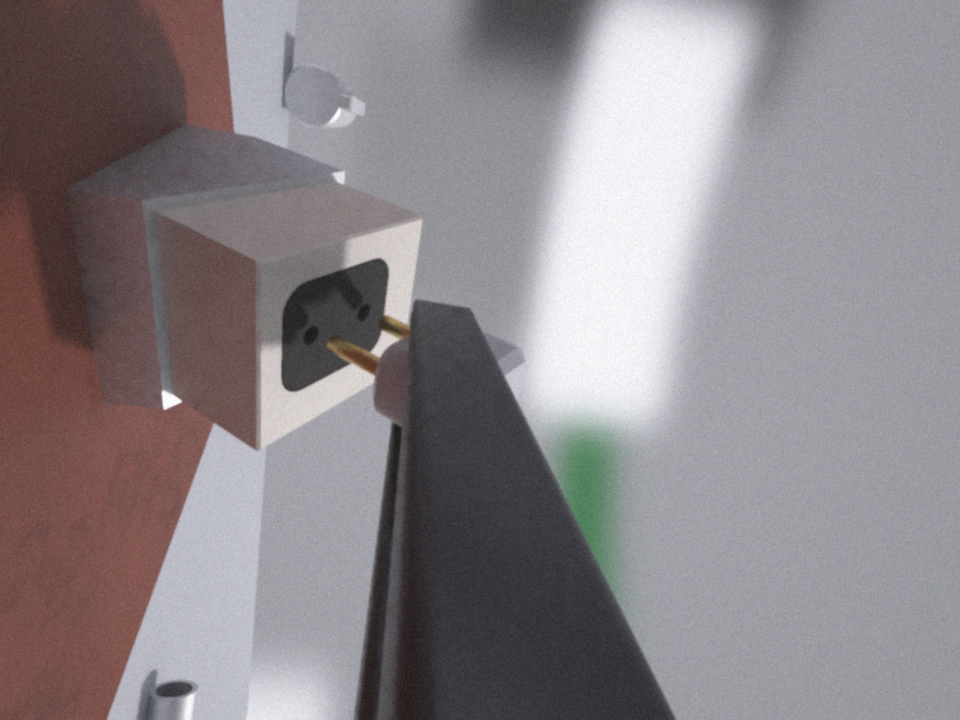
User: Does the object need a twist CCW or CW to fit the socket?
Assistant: It needs a 3° twist CCW.
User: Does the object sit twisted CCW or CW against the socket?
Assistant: It sits twisted 3° CW.
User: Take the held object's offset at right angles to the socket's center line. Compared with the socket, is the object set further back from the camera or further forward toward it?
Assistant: Further back
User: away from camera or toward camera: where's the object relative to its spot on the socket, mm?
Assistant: away from camera, 0.7 mm
